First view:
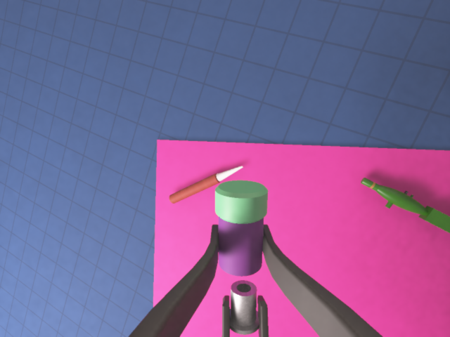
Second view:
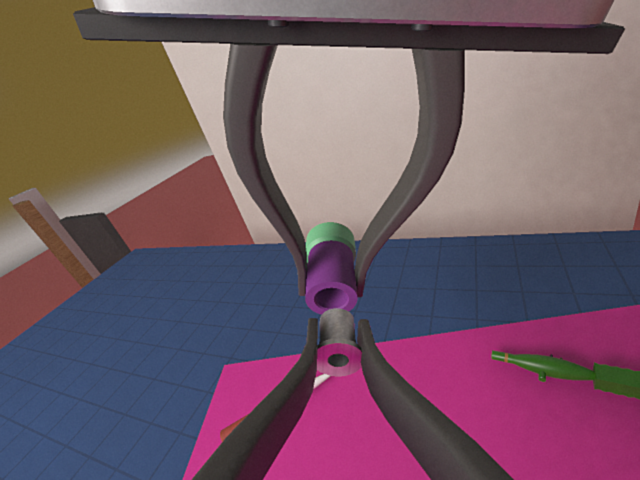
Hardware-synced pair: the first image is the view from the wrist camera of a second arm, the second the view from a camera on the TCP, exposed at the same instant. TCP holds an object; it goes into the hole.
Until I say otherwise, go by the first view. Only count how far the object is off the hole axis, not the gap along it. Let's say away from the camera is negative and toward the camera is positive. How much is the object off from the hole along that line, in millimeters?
+2.8 mm
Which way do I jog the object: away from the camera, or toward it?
away
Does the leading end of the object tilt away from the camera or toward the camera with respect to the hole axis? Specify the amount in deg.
Away, 6.5°
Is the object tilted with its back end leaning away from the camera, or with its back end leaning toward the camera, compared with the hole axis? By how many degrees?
Toward, 6.5°
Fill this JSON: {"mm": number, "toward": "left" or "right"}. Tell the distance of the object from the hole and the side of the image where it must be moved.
{"mm": 2.1, "toward": "left"}
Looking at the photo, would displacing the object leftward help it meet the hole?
Yes
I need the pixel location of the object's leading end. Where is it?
[243, 287]
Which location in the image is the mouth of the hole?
[240, 261]
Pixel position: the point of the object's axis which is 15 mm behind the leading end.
[243, 314]
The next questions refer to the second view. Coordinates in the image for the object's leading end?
[336, 320]
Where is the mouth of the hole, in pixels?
[331, 299]
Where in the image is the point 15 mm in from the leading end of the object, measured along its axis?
[337, 352]
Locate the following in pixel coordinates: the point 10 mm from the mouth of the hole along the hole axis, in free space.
[331, 318]
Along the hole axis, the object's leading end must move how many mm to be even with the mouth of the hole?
13.3 mm
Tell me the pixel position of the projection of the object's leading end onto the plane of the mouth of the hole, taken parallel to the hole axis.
[336, 295]
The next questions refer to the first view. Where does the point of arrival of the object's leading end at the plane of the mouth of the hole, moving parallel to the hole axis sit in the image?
[244, 265]
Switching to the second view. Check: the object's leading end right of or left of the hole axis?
Right
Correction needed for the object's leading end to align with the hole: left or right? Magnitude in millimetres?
Left, 2.1 mm
